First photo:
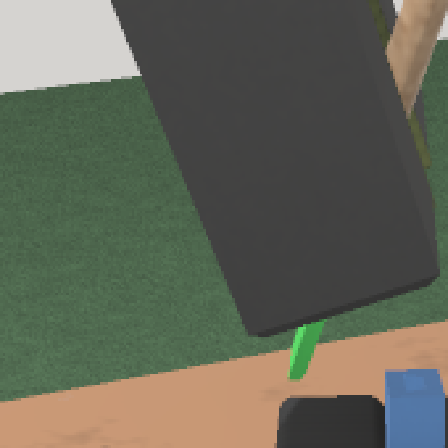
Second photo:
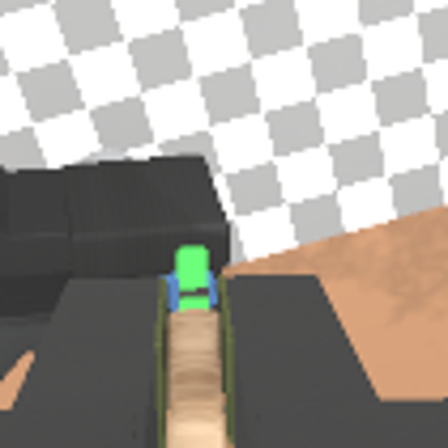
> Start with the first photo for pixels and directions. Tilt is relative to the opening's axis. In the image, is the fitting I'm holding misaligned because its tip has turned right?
No

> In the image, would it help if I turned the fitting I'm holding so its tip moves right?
Yes

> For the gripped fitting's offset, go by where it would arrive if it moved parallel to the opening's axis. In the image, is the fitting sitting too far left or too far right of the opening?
Left

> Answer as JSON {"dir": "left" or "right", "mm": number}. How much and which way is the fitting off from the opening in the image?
{"dir": "left", "mm": 9.3}

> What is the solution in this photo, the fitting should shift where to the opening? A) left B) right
B

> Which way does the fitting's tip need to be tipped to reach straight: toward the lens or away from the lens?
Toward the lens, by 11°.
